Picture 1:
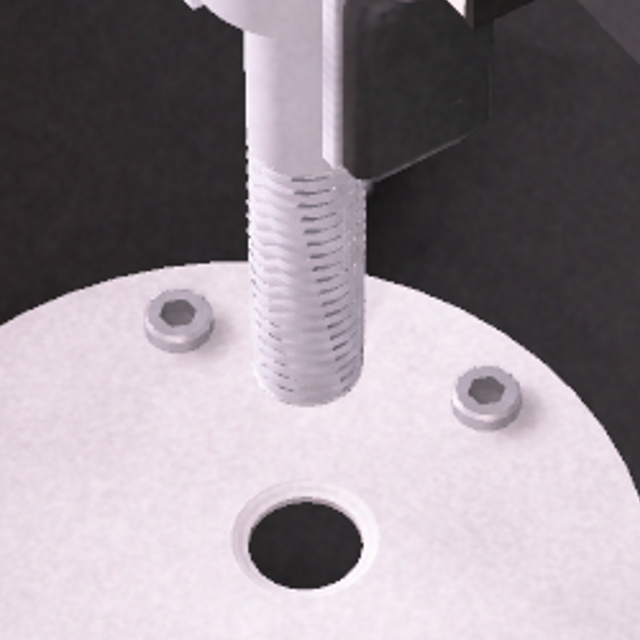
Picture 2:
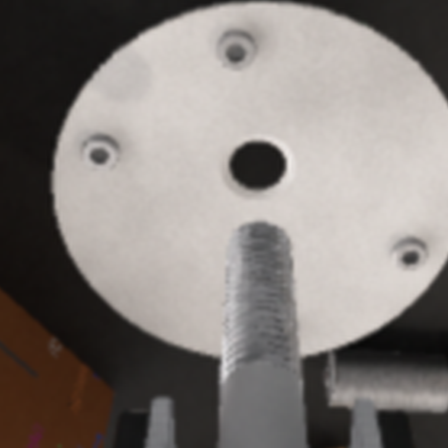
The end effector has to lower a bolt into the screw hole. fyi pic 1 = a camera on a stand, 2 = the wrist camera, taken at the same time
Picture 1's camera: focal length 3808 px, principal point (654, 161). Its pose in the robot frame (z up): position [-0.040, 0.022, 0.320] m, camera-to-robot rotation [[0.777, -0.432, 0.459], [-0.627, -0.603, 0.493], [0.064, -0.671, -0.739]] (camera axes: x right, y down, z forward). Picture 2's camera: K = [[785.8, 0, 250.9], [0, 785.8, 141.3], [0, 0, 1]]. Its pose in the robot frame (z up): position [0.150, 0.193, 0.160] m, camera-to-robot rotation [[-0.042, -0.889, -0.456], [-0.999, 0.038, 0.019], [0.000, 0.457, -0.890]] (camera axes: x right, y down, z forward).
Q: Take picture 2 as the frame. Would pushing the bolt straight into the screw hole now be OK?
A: Yes. It's lined up and straight, so slide it straight in.

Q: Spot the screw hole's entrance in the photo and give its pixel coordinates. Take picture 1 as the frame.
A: (305, 537)

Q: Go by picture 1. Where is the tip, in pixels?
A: (307, 365)

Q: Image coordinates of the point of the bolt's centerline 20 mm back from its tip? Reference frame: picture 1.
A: (306, 214)

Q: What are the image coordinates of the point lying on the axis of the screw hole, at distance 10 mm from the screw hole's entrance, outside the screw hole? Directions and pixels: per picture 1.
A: (305, 471)

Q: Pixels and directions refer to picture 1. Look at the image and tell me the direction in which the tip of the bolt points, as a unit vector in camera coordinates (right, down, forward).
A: [-0.06, 0.67, 0.74]

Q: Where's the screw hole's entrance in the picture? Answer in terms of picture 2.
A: (257, 168)

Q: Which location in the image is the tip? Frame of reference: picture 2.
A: (259, 246)

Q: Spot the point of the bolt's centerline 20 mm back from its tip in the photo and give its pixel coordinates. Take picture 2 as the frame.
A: (260, 335)

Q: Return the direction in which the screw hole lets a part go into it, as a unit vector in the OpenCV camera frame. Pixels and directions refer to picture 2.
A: [0.00, -0.46, 0.89]

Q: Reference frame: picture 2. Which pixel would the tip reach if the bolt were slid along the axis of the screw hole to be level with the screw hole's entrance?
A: (258, 166)

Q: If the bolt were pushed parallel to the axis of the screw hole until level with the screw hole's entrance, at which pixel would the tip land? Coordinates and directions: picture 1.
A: (308, 536)

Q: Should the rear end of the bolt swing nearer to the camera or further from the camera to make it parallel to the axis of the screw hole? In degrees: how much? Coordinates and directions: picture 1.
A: 0 degrees
